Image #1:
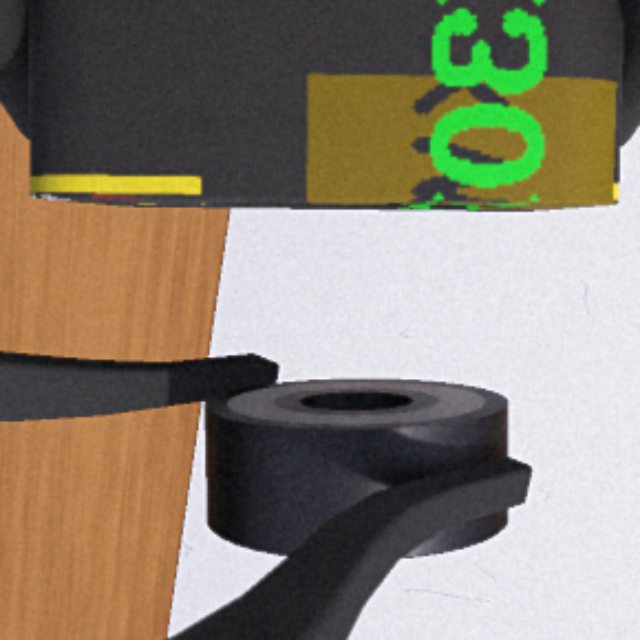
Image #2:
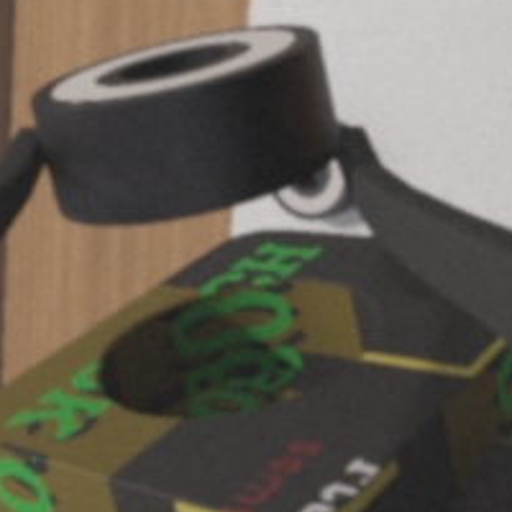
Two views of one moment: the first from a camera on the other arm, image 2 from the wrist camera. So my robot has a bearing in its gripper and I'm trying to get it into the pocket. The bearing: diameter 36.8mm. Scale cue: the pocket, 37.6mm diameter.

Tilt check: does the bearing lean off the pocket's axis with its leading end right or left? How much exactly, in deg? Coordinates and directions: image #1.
Left, 1°
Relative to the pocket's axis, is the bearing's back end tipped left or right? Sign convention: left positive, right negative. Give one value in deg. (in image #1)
-1
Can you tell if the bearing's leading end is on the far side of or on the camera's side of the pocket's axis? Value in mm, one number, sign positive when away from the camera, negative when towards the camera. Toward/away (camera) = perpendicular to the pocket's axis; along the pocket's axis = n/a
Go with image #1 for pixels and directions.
0
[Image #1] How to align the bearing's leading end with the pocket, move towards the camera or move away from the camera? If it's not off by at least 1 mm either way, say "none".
none
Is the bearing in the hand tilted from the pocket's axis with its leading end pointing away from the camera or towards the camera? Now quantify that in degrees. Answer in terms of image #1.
Towards, 2°
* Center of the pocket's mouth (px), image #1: (361, 206)
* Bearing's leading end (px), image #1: (356, 400)
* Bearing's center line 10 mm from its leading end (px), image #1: (357, 481)
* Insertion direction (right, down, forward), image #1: [0.01, -1.00, -0.07]
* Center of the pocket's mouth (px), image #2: (236, 340)
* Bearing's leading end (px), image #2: (199, 172)
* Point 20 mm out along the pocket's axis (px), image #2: (202, 199)
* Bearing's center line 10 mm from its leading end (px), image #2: (181, 97)
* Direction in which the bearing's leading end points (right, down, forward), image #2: [0.23, 0.95, 0.20]
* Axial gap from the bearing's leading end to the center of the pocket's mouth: 24 mm
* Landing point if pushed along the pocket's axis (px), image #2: (239, 340)
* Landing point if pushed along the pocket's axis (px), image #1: (358, 206)
